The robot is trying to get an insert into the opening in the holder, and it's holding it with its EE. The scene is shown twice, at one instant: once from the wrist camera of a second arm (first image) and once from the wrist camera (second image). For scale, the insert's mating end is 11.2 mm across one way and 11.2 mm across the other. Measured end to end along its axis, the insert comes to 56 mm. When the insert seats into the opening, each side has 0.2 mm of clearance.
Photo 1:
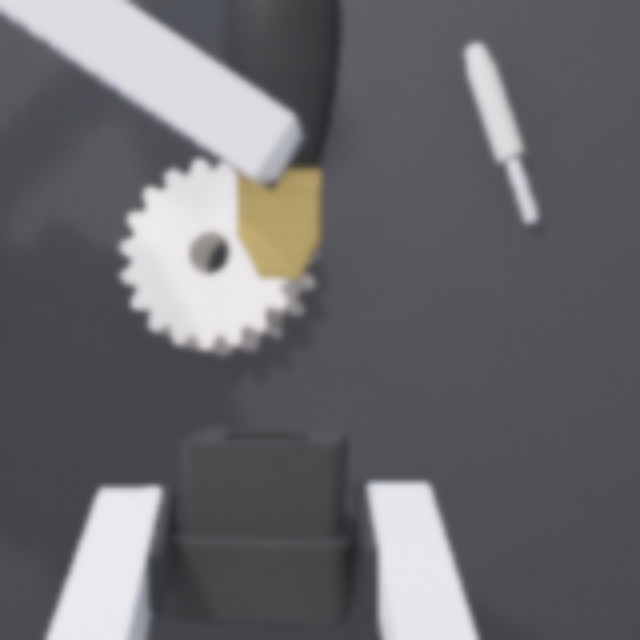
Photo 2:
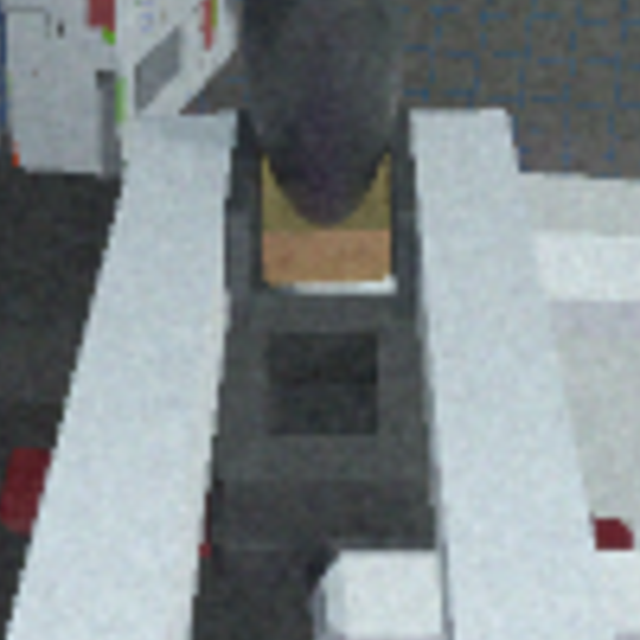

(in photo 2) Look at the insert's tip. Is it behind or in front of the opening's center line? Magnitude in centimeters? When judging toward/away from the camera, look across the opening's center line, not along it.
0.15 cm behind
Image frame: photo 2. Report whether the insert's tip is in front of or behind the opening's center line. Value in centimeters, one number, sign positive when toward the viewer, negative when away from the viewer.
-0.15
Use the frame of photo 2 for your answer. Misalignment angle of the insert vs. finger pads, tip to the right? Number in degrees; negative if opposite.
-1
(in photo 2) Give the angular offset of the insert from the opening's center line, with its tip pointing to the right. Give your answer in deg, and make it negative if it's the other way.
-1
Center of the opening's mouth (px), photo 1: [268, 436]
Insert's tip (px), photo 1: [279, 280]
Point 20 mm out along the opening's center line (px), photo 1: [269, 293]
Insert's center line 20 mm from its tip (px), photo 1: [280, 134]
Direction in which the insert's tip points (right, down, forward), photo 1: [-0.01, 1.00, 0.08]
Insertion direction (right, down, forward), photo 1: [-0.01, 1.00, 0.07]
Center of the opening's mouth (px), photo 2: [320, 382]
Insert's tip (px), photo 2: [325, 261]
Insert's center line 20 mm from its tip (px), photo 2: [324, 143]
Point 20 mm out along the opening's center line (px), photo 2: [316, 285]
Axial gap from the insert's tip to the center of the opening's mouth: 2.18 cm
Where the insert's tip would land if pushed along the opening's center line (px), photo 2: [329, 369]
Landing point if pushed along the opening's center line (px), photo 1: [278, 437]
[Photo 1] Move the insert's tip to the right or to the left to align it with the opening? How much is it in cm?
0.14 cm left
